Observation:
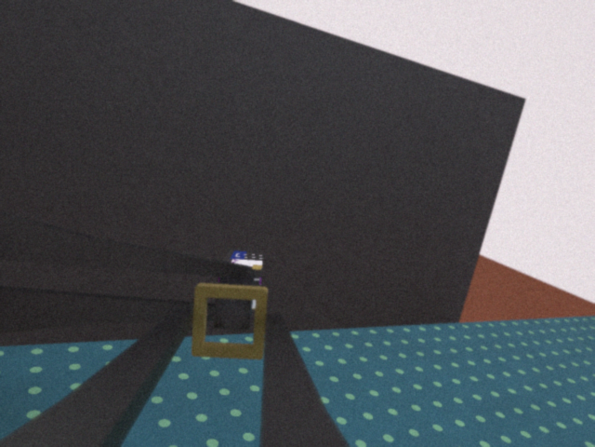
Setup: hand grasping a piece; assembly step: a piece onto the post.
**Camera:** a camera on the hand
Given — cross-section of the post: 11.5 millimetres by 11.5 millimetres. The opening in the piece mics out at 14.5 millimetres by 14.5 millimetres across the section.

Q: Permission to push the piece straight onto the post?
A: Yes. It's lined up and straight, so guide it straight on.
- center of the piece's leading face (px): (230, 319)
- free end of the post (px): (232, 311)
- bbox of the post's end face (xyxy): [213, 292, 251, 329]
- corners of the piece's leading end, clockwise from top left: (197, 282), (267, 286), (263, 355), (193, 351)
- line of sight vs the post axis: 15°
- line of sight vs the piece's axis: 16°
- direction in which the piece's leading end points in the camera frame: [-0.06, -0.07, 1.00]
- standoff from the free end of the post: 9 mm
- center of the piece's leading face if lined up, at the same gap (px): (230, 319)
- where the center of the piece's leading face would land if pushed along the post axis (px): (232, 311)
